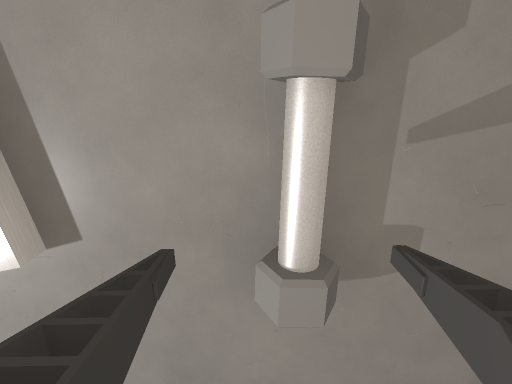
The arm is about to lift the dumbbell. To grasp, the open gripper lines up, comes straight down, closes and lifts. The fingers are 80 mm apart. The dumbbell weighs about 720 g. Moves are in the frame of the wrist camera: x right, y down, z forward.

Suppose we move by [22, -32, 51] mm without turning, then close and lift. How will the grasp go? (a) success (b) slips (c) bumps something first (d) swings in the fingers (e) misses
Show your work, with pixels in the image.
Open fingertips: [241, 177] and [387, 175]
Their height above the table: 19 mm
Way in: clear.
The fingers overlap it by 14 mm from their tips.
Width at the pads: 23 mm
Once gripped, the pads press on it head-on.
Weight: about 720 g
Center of mass: [304, 178], 1 mm horizontally from the middle of where it's gripped
The pads can hold that.
Answer: a

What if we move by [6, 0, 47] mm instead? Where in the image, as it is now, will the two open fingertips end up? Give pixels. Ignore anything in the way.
[210, 237] and [359, 234]

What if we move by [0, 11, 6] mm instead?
[179, 280] and [383, 277]

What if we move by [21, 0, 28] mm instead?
[236, 243] and [408, 241]

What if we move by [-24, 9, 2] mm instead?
[114, 279] and [325, 275]

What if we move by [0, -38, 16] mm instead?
[185, 159] and [373, 156]

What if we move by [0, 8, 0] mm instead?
[175, 277] and [390, 274]

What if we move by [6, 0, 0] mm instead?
[191, 257] and [407, 253]

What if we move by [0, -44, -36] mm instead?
[133, 111] and [460, 106]
